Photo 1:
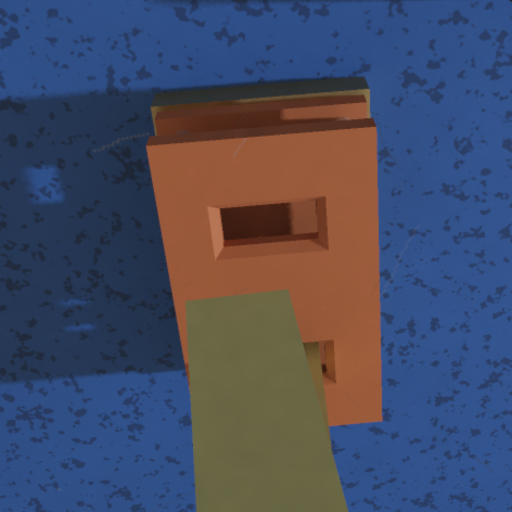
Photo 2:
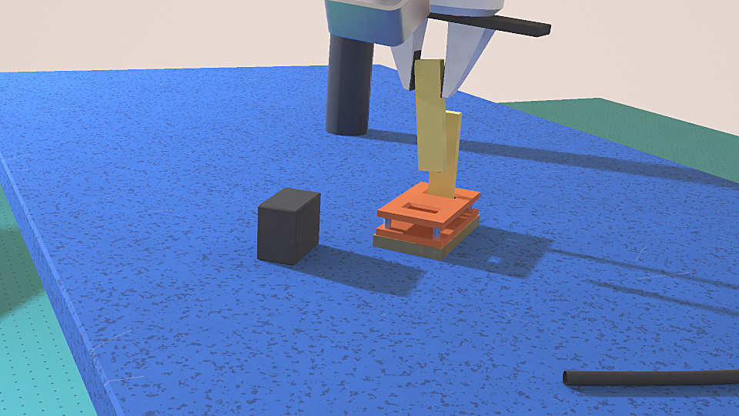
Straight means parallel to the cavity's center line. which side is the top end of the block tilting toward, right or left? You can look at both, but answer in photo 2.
left
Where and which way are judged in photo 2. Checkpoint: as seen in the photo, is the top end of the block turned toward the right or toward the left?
left
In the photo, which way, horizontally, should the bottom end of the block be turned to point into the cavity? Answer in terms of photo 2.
Left
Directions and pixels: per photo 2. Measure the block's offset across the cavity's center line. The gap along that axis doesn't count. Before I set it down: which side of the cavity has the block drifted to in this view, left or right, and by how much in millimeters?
Right, 5.0 millimeters
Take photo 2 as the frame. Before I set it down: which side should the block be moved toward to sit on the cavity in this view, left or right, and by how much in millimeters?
Left, 5.0 millimeters
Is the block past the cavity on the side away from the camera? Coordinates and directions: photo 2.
No
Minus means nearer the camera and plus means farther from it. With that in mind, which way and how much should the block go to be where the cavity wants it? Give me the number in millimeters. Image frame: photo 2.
+3.3 mm
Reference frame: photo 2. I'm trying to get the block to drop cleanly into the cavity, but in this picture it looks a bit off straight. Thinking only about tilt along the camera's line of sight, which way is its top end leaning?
Away from the camera
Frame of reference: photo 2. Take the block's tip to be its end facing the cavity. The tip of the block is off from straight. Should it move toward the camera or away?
away
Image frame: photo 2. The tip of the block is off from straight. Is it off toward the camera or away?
toward
